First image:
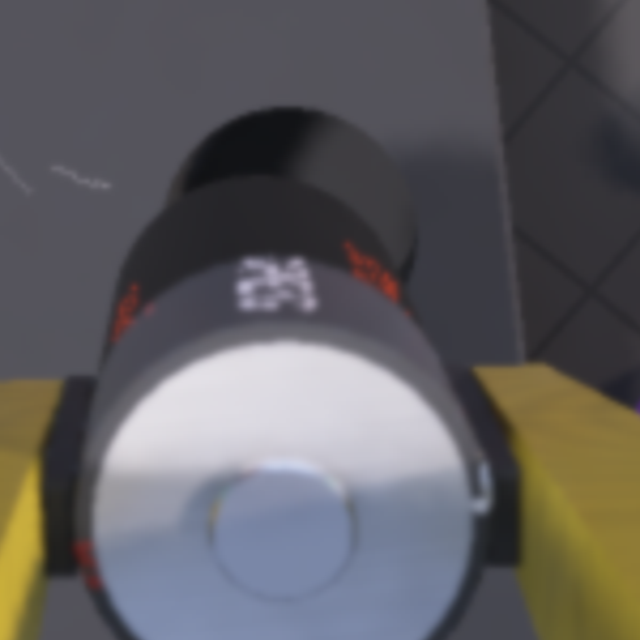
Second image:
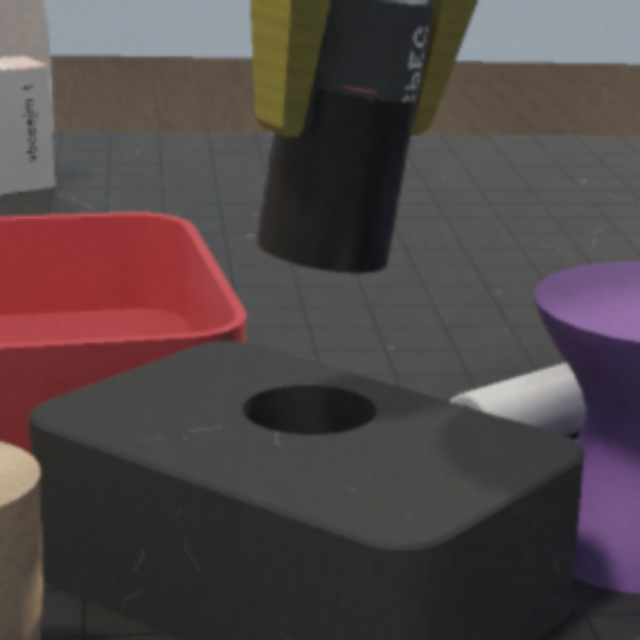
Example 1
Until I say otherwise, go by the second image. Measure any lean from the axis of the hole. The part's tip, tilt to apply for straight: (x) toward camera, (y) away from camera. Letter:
y
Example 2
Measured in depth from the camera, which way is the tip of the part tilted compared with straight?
Toward the camera
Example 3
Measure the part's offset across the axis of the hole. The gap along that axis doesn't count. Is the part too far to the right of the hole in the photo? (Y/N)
Y
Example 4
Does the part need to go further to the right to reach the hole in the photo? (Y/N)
N
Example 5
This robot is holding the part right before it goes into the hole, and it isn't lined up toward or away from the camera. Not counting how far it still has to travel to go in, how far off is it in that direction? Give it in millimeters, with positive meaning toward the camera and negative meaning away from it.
+2 mm
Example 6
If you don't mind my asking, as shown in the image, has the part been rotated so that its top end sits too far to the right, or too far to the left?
Its top end sits 8.5° too far to the right.
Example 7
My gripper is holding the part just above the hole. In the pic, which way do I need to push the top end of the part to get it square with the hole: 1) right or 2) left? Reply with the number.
2
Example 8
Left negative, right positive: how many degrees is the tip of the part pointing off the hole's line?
-8.5°
